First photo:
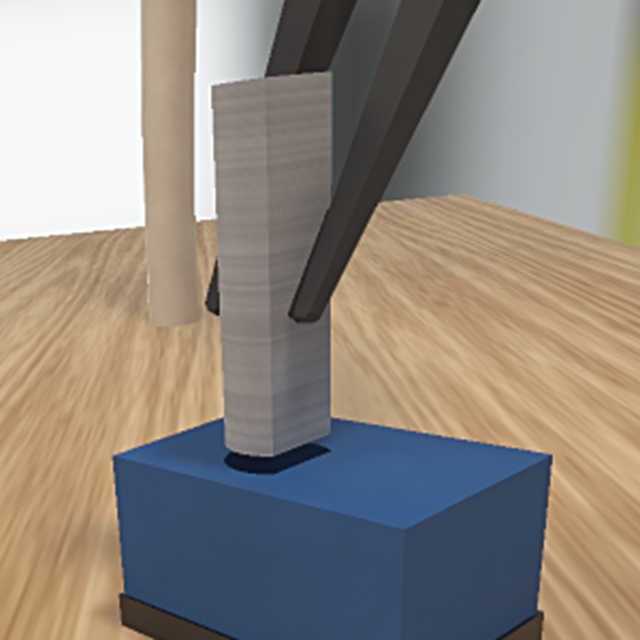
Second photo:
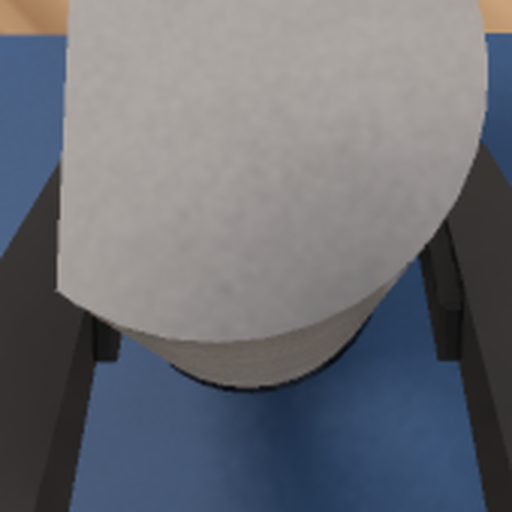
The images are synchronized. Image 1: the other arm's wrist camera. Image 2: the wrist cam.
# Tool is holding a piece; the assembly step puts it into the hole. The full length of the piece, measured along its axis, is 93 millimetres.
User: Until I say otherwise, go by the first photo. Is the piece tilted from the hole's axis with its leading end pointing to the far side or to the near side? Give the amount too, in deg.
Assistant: 0.0 degrees

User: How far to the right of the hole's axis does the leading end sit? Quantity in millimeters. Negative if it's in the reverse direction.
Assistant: 0.1
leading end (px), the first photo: [278, 440]
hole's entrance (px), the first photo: [278, 457]
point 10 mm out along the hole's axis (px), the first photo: [277, 423]
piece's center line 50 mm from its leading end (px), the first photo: [275, 259]
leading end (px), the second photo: [248, 246]
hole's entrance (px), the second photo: [251, 252]
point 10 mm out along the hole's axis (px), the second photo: [249, 242]
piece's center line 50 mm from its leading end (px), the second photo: [238, 179]
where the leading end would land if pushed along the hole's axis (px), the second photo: [249, 251]
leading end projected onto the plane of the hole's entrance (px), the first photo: [278, 457]
